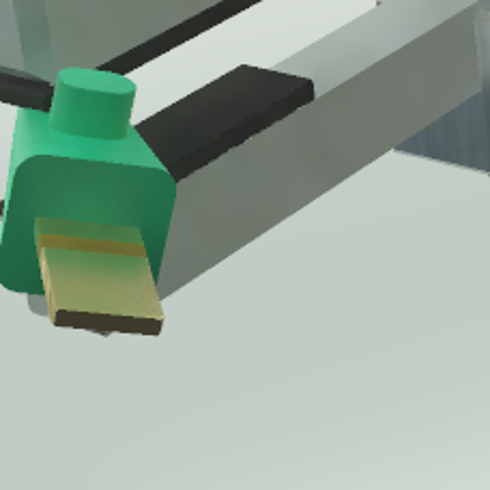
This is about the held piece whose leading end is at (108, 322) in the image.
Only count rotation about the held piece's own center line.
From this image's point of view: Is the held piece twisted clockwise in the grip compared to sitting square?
yes
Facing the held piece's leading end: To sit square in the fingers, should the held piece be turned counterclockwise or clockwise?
counterclockwise
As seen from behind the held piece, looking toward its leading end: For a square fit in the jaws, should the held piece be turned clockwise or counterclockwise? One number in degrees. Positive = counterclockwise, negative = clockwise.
-20
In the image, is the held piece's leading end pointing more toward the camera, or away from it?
toward
